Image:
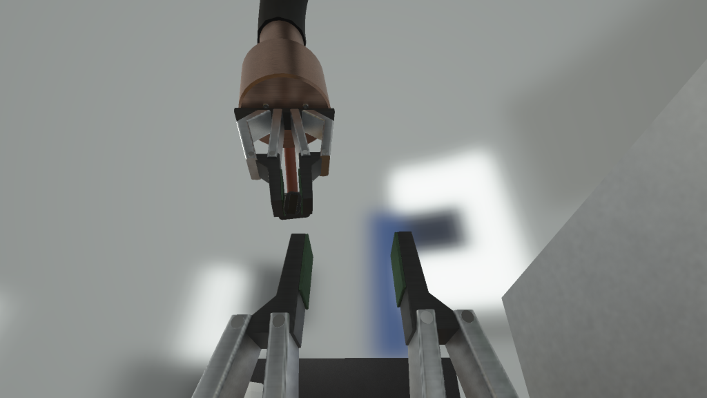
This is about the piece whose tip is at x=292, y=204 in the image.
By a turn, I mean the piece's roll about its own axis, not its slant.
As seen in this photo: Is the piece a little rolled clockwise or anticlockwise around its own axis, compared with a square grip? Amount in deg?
13° clockwise
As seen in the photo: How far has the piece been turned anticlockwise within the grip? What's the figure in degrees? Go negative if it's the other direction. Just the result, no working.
-13
